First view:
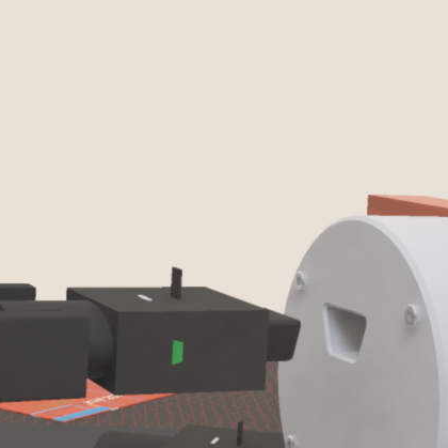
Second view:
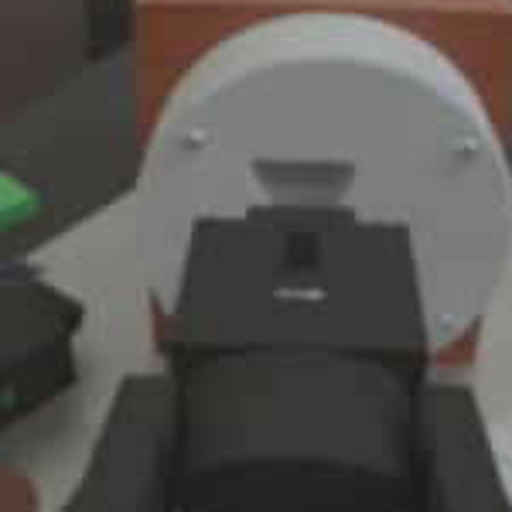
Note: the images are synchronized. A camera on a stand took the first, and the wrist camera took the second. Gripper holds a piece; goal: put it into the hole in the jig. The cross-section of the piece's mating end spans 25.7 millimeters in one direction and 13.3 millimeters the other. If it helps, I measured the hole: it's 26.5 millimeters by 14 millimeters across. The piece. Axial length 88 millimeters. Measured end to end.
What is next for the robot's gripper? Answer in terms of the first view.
It's lined up and straight, so guide it straight in.
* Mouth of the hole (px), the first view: (342, 333)
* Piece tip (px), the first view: (281, 334)
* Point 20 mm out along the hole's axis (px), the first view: (284, 334)
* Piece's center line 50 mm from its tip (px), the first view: (126, 338)
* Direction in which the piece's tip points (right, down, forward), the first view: [0.91, 0.02, 0.41]
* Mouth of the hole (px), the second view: (301, 188)
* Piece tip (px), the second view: (300, 228)
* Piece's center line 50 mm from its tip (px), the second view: (297, 358)
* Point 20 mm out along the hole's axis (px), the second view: (300, 226)
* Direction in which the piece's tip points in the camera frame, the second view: [0.04, -0.48, 0.88]
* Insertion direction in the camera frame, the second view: [0.04, -0.48, 0.88]
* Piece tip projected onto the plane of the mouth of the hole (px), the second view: (301, 188)
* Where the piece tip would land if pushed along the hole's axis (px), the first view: (342, 333)
